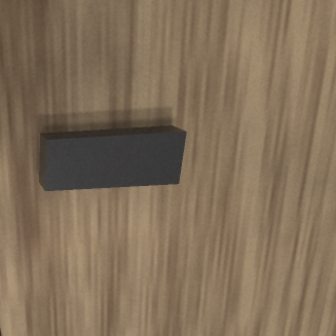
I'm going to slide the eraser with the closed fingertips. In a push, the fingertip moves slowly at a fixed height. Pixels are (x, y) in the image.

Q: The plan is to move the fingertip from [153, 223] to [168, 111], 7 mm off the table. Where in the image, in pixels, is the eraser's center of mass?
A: [108, 158]

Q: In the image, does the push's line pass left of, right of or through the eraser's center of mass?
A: Right of it

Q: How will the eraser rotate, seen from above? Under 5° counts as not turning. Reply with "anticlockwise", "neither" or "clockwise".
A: anticlockwise
